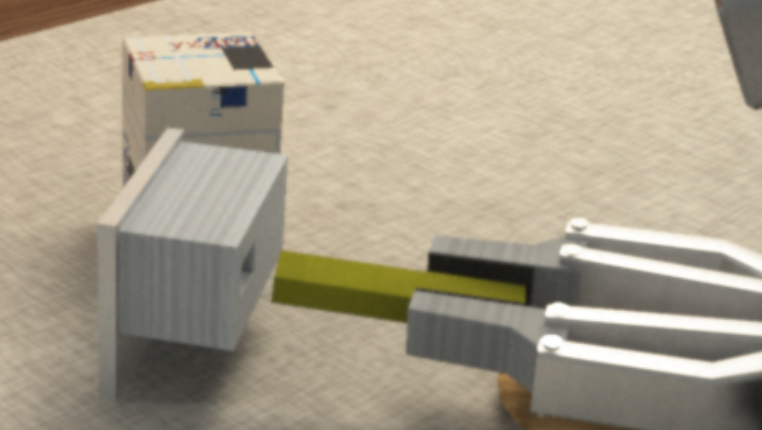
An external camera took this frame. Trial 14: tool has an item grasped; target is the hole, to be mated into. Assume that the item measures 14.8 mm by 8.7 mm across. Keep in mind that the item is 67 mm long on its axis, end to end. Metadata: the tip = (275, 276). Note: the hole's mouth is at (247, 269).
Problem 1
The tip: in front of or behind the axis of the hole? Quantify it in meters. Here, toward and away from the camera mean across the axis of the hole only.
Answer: Hard to tell from this view: probably between 0.0080 m in front and 0.0040 m behind. I'd look again from closer, or from another side.

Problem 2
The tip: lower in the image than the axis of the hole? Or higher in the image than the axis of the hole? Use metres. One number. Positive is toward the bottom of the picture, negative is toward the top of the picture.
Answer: 0.0008

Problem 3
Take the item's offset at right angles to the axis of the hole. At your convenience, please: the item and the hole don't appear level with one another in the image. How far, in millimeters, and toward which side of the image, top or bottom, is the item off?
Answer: Toward the bottom, 0.8 mm

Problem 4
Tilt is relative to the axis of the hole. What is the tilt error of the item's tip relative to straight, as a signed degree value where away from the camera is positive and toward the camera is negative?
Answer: -7°

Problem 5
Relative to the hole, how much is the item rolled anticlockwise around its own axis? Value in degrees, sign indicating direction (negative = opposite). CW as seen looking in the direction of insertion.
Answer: 5

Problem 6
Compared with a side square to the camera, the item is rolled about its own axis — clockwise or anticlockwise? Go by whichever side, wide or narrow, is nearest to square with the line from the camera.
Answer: anticlockwise
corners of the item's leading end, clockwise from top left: (280, 248), (277, 275), (270, 304), (273, 277)
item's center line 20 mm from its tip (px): (348, 287)
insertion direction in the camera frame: [-0.96, -0.15, 0.24]
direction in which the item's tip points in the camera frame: [-0.98, -0.15, 0.13]

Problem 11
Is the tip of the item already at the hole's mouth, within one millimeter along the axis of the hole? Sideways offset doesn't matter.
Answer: no
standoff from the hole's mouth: 0.0077 m
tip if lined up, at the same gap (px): (275, 273)
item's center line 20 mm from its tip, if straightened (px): (348, 286)
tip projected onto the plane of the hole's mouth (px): (248, 272)
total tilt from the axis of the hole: 7°
